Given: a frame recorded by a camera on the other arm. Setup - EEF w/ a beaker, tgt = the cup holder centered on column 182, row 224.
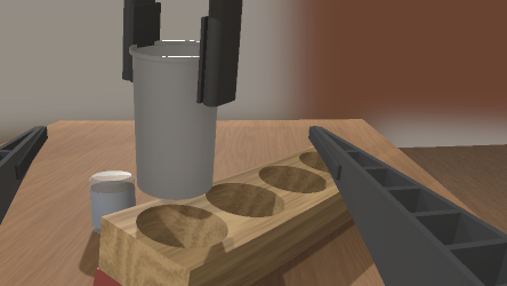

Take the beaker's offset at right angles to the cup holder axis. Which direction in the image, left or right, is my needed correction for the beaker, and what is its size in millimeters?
Right, 6 mm
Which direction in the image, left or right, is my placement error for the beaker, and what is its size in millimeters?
Left, 6 mm
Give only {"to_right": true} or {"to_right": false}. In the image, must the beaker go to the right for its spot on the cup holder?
{"to_right": true}
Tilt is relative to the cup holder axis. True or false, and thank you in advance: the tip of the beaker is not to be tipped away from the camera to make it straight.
True
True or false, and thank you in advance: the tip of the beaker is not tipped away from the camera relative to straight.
False
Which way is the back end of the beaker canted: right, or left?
It's canted left.
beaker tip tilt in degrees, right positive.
5.4
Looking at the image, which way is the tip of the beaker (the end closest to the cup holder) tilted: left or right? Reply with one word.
right
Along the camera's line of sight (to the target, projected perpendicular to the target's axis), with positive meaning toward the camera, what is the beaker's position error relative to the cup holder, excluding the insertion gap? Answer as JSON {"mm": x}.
{"mm": -22}
